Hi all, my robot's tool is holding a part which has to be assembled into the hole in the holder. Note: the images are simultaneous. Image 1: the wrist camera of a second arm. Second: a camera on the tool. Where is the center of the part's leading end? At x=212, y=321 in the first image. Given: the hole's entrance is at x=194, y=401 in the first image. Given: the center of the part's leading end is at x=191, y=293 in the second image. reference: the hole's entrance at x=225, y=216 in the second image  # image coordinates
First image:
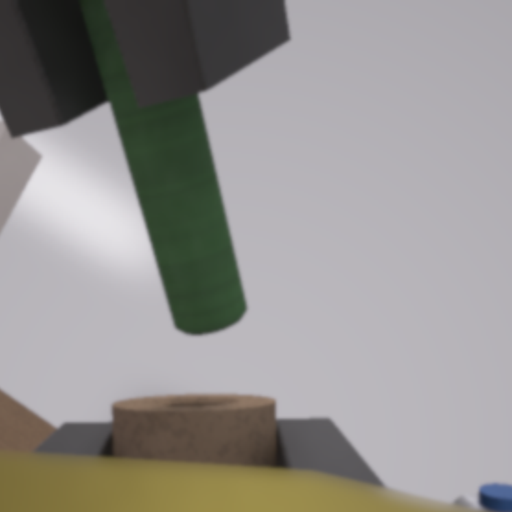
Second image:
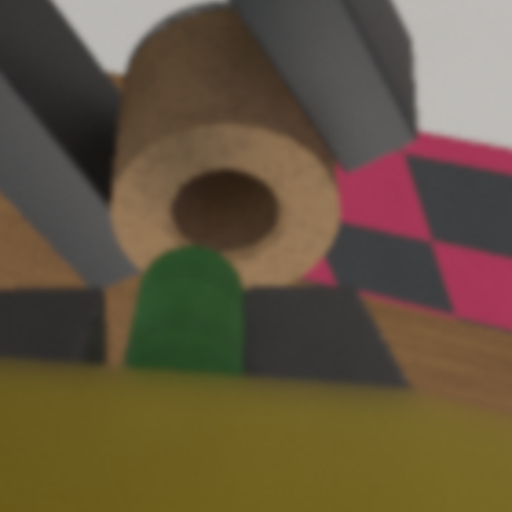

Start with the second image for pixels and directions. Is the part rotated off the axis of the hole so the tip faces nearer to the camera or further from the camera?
further
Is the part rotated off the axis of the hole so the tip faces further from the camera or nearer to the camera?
further
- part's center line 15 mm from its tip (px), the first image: x=186, y=223
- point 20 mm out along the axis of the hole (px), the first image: x=190, y=270
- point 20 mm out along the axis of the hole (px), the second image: x=224, y=345
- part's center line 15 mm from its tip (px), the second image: x=186, y=346
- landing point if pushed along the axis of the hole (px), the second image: x=193, y=217
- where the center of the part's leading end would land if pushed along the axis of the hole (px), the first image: x=213, y=402
